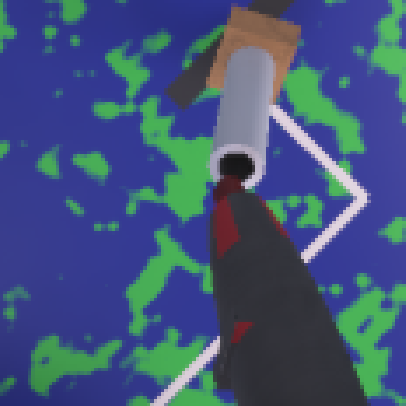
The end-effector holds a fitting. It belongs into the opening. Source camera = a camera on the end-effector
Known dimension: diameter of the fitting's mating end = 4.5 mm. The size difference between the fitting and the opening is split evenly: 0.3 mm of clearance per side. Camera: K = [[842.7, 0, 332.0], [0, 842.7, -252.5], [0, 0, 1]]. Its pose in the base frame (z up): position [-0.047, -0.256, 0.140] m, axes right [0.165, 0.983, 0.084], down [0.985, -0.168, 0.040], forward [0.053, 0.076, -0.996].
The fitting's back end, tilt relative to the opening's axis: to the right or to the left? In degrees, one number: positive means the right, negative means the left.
16.7
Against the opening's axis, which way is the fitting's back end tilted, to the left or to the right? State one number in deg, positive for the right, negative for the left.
16.7
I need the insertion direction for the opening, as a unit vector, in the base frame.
[-0.22, 0.12, -0.97]
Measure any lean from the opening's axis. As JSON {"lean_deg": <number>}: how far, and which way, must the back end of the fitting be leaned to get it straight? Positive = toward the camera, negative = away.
{"lean_deg": -13.6}
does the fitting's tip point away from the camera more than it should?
yes
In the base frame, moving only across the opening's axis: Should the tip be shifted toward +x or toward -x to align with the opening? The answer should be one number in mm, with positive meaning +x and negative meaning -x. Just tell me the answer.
-1.7
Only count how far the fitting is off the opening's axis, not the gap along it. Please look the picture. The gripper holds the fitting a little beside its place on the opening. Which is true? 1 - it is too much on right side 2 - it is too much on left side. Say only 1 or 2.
2
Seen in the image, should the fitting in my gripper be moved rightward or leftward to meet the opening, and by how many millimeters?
Rightward, 1.2 mm
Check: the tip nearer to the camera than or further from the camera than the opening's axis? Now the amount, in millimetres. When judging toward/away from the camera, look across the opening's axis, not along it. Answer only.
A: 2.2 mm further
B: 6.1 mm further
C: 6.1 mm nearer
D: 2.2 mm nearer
A
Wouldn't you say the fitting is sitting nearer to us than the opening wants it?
No
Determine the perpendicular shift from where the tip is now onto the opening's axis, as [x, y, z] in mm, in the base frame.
[-1.7, 1.8, 0.6]
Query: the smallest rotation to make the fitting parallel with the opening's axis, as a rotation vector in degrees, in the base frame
[20, 8, -4]
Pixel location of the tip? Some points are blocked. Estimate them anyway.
(225, 183)
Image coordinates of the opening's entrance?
(236, 167)
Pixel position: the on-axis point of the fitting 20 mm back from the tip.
(259, 280)
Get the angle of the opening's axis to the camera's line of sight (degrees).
42.9°
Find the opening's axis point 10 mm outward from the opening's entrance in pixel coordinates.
(228, 225)
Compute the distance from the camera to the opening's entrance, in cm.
13.3 cm
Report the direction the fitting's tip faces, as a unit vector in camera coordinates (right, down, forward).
[-0.32, -0.09, 0.94]
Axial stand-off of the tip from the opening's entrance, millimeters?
0.9 mm
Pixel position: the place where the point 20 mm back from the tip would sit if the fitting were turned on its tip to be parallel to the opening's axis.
(205, 314)
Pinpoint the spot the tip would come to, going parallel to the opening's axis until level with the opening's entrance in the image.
(226, 178)
